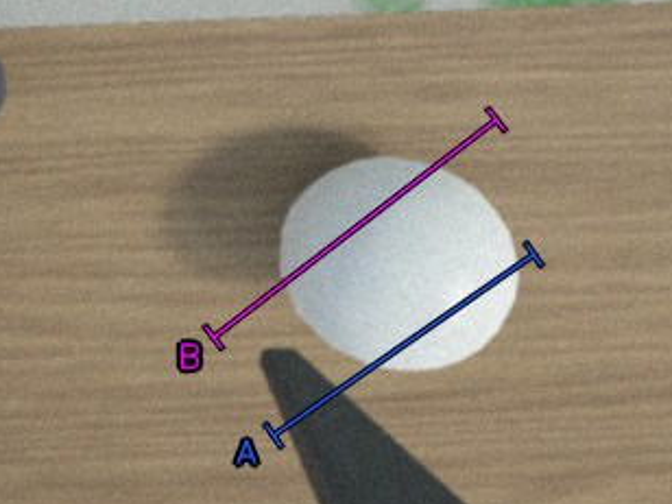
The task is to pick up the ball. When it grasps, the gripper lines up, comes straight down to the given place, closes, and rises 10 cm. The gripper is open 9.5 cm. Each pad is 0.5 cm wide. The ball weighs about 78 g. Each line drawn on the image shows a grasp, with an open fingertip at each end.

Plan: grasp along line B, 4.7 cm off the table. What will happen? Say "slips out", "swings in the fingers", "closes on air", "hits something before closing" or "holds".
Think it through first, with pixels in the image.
Open fingertips: [213, 337] and [496, 119]
Way in: clear.
Between the pads: nothing. They close 0.2 cm to the side of it.
Answer: closes on air
